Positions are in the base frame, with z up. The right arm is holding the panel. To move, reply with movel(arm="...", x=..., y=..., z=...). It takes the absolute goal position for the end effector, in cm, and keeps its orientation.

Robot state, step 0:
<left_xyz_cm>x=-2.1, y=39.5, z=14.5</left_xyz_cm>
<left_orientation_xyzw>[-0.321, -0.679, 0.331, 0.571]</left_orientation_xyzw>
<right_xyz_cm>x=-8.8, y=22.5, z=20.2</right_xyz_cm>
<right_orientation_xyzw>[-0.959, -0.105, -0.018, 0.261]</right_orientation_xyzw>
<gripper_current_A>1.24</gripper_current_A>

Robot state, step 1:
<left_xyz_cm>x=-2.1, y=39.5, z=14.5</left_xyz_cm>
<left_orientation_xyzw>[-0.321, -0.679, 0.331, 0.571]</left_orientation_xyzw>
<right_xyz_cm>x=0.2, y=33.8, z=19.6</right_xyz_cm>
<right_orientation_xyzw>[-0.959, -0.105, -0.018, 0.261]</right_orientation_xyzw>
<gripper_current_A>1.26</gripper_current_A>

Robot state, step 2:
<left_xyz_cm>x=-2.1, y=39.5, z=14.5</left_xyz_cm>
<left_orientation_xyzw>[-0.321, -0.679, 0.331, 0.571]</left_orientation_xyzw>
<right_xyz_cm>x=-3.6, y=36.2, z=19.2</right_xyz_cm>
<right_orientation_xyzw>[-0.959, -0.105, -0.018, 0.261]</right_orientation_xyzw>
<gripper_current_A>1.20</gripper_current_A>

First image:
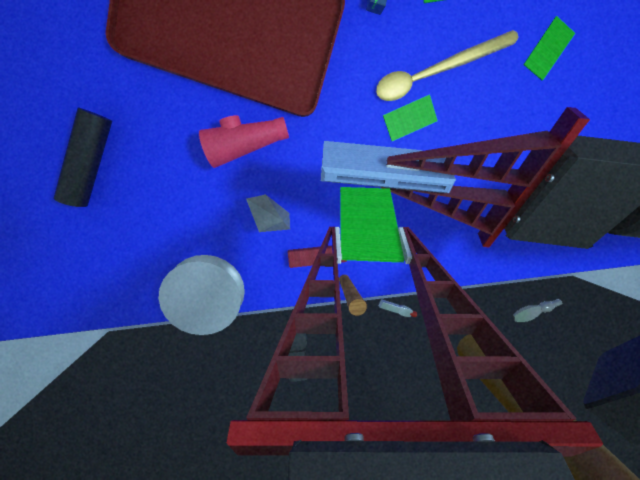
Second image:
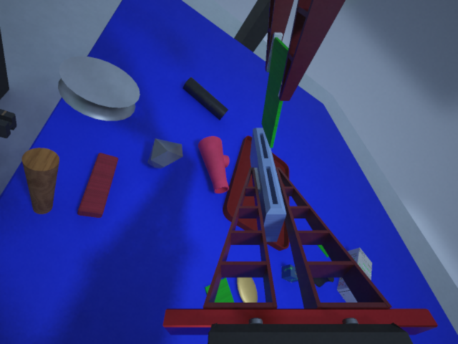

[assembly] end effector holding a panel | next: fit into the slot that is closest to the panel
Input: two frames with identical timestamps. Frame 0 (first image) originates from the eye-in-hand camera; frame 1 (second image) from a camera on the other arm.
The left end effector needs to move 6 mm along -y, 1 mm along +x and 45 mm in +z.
movel(arm="left", x=-2.0, y=38.9, z=19.0)

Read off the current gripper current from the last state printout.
1.20 A
